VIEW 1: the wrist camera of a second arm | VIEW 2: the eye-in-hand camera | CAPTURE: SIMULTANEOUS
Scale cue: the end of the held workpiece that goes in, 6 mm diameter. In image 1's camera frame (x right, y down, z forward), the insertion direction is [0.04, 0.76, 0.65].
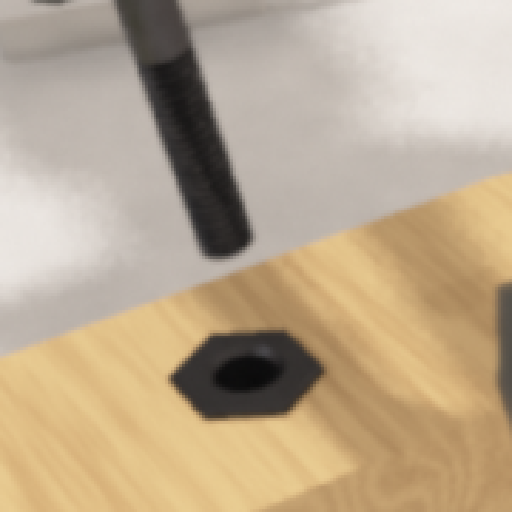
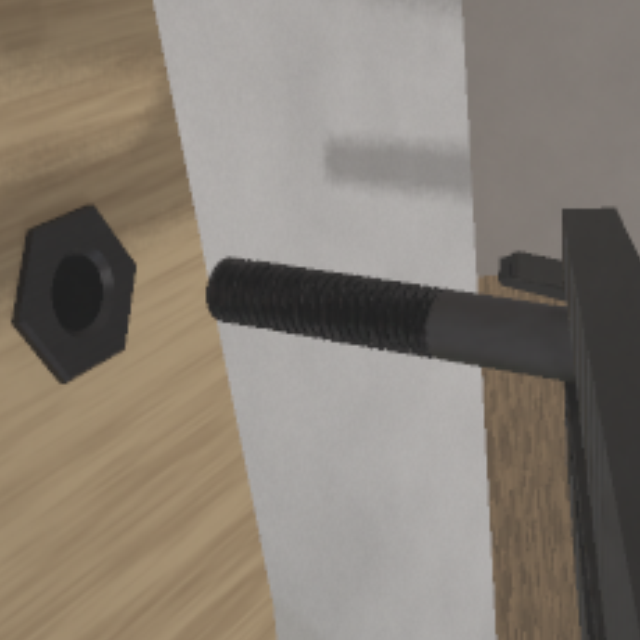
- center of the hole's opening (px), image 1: [245, 368]
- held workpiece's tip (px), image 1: [227, 244]
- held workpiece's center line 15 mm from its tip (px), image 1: [184, 117]
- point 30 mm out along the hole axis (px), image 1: [212, 119]
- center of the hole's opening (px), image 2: [84, 292]
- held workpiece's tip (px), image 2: [225, 288]
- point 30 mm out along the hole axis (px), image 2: [360, 280]
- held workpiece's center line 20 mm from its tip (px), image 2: [417, 320]
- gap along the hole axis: 15.9 mm
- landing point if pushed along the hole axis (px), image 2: [85, 294]
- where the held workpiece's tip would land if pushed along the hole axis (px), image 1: [244, 369]
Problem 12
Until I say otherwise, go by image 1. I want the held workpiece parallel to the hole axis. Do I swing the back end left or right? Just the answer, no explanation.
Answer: right
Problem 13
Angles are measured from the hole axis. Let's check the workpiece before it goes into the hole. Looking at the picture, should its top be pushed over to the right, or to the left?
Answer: Right
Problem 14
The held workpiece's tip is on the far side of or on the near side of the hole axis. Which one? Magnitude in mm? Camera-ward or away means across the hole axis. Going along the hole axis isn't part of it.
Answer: near side, 0.2 mm
